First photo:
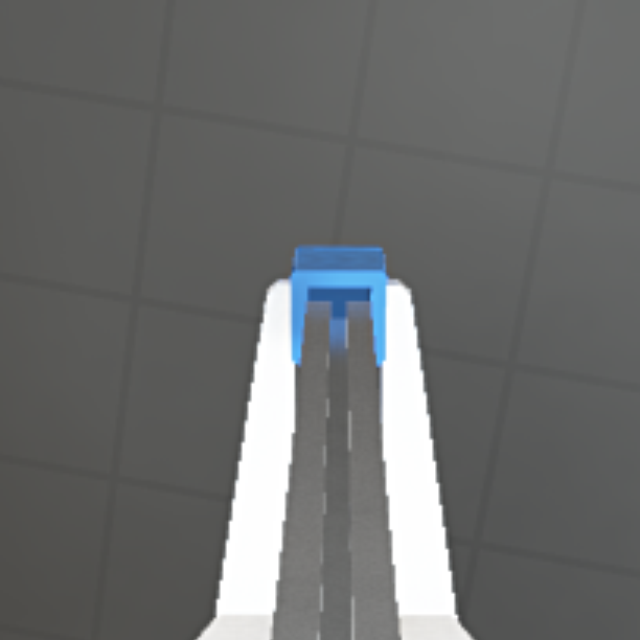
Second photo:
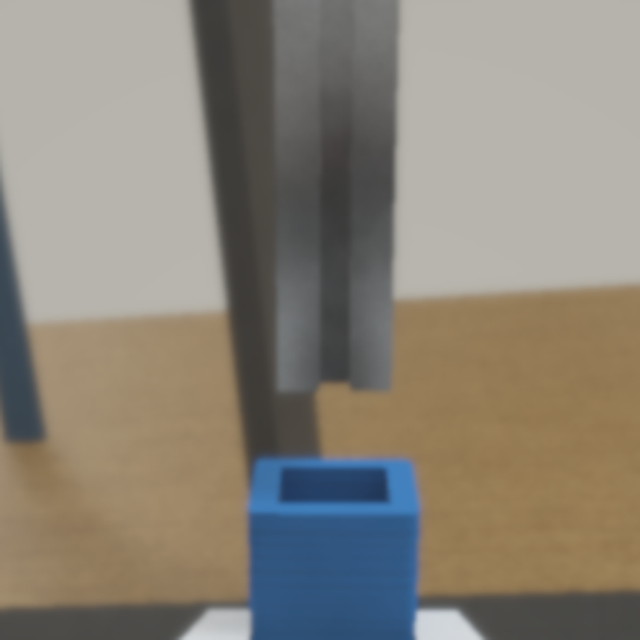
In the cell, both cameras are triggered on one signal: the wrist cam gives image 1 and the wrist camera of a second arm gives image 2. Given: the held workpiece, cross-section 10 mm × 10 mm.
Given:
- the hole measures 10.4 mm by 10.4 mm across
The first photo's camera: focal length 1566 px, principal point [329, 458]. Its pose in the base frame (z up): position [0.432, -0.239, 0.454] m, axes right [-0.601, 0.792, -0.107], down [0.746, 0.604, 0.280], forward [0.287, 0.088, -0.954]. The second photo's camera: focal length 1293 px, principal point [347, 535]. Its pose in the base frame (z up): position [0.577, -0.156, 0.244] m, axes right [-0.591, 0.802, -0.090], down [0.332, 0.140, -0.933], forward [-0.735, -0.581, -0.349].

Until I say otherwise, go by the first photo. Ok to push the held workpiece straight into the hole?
Yes. It's lined up and straight, so guide it straight in.
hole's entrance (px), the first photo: [338, 318]
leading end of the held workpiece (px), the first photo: [338, 332]
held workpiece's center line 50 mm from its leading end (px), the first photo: [337, 421]
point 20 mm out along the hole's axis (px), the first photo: [338, 347]
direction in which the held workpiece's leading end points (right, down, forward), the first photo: [0.01, -0.30, 0.95]
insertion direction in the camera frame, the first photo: [0.01, -0.30, 0.95]
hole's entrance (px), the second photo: [333, 484]
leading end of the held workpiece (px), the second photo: [334, 377]
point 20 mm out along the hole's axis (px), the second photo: [335, 270]
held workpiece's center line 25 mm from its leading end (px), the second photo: [336, 86]
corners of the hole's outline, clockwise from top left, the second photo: [281, 466], [386, 467], [390, 504], [276, 503]
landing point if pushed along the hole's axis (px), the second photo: [333, 484]
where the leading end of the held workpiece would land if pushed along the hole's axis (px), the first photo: [338, 318]
